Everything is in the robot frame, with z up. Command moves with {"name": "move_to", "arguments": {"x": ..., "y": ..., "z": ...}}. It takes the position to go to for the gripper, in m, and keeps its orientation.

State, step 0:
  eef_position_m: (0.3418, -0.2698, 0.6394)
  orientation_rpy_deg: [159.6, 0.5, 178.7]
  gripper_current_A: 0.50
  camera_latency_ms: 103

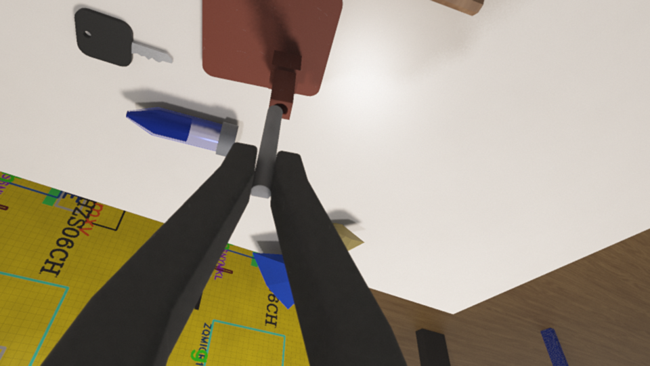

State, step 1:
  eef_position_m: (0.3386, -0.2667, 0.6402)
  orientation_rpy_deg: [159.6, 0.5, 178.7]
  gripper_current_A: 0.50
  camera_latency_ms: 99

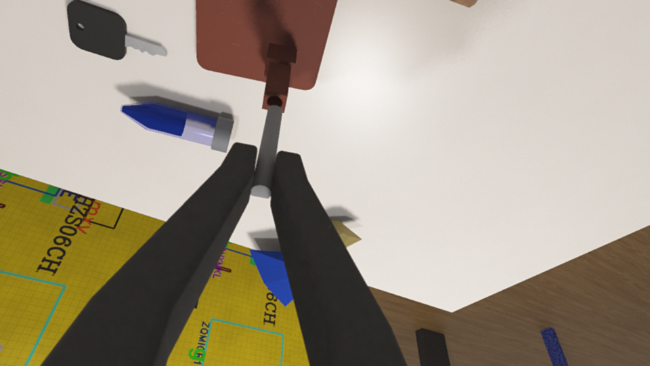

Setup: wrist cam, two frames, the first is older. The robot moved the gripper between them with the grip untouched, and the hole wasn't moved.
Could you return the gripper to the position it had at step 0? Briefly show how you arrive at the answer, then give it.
Now at (0.3386, -0.2667, 0.6402)
Move by (0.0032, -0.0031, -0.0008)
x: 0.3386 + 0.0032 = 0.3418
y: -0.2667 - 0.0031 = -0.2698
z: 0.6402 - 0.0008 = 0.6394
So: {"name": "move_to", "arguments": {"x": 0.3418, "y": -0.2698, "z": 0.6394}}
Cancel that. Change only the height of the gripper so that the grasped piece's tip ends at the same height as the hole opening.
{"name": "move_to", "arguments": {"x": 0.3386, "y": -0.2667, "z": 0.6330}}
